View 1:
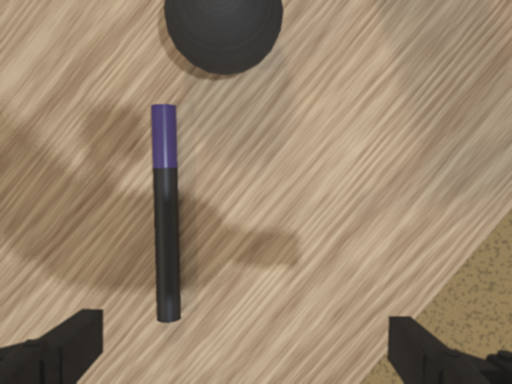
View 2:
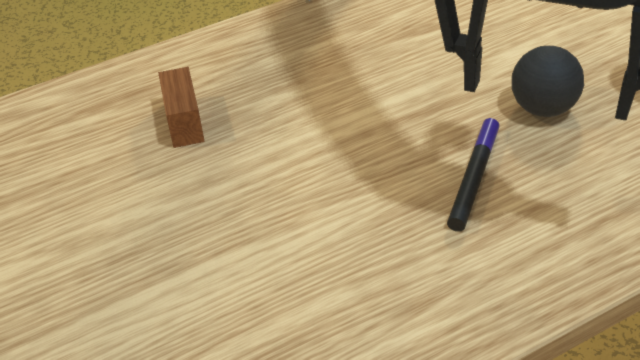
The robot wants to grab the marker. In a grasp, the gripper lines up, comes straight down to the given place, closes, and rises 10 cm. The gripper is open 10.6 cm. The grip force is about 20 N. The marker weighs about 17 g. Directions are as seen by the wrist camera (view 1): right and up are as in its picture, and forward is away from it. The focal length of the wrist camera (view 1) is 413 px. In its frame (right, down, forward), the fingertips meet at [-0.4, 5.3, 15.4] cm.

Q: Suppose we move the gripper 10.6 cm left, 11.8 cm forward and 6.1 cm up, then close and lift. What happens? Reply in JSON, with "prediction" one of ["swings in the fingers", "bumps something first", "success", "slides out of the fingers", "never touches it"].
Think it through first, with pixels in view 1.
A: Open fingertips: [8, 177] and [169, 181]
Their height above the table: 0.6 cm
Way in: a finger hits the marker at [166, 194].
Answer: {"prediction": "bumps something first"}
